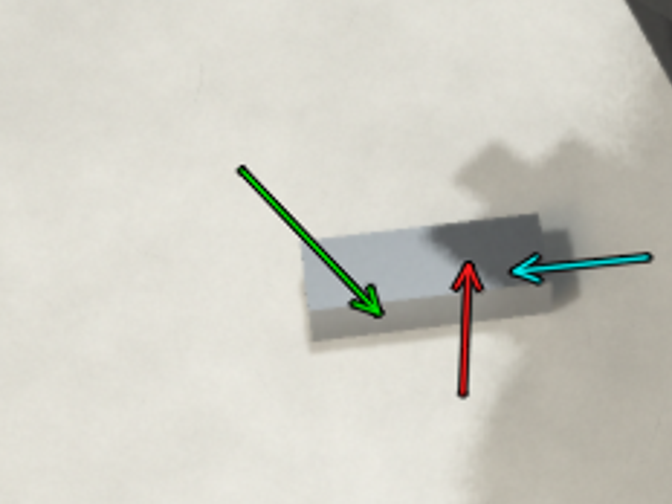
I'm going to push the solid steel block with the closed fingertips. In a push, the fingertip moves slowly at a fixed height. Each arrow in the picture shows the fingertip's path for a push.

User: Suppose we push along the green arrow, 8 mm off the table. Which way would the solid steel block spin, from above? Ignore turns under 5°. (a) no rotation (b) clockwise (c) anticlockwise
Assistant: c
